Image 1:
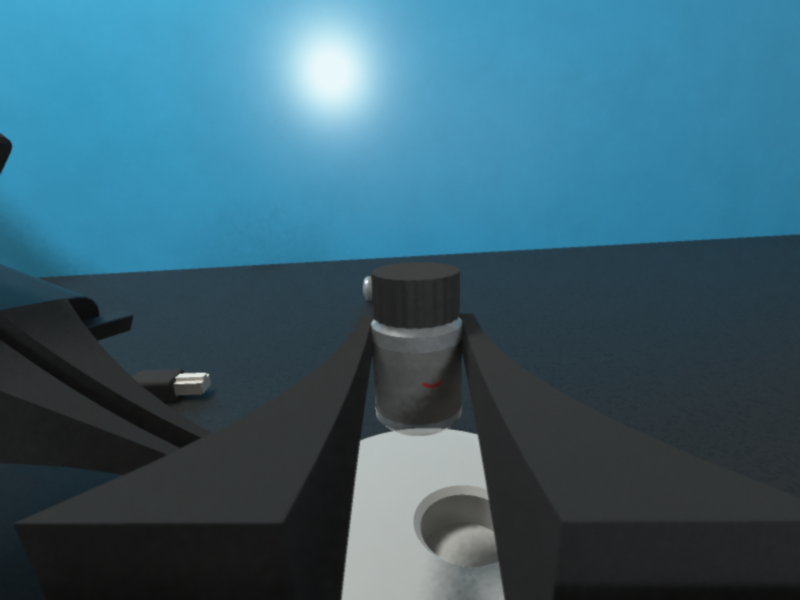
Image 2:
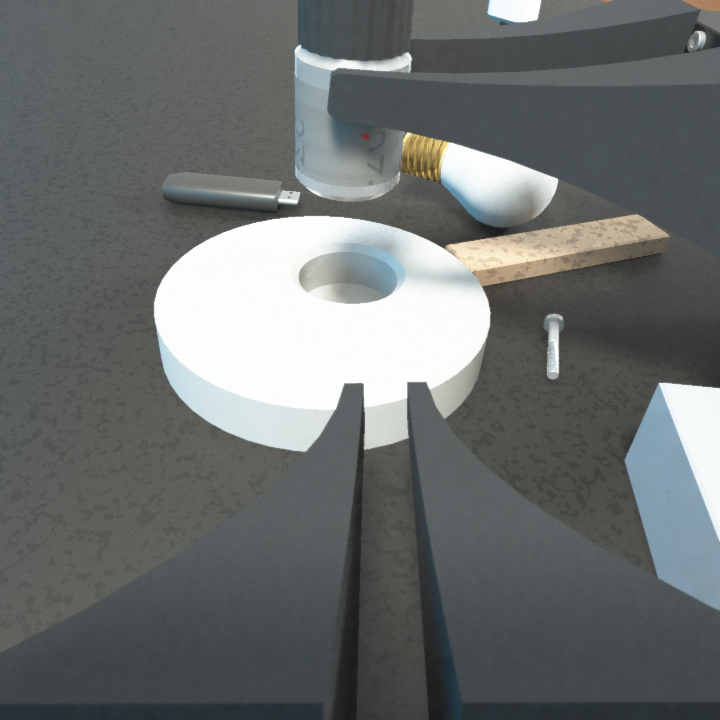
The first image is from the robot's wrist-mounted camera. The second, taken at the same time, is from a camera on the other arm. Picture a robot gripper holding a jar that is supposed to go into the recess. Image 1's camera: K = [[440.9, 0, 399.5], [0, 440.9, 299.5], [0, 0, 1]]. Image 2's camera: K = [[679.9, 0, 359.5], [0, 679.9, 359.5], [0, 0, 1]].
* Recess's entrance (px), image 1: [467, 521]
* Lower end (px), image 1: [418, 416]
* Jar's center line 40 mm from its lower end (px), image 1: [415, 278]
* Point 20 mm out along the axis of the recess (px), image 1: [468, 462]
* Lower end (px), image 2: [347, 181]
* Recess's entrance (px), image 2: [348, 271]
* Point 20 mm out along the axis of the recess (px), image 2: [351, 205]
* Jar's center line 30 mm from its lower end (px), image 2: [353, 44]
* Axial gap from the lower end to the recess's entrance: 33.1 mm
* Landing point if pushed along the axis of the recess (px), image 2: [341, 299]
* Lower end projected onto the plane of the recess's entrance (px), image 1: [420, 513]

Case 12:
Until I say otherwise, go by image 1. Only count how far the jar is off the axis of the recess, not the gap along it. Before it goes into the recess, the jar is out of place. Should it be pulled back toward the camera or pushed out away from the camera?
Pulled back

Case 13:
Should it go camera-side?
Yes.

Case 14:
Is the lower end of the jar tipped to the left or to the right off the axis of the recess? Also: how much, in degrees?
0°
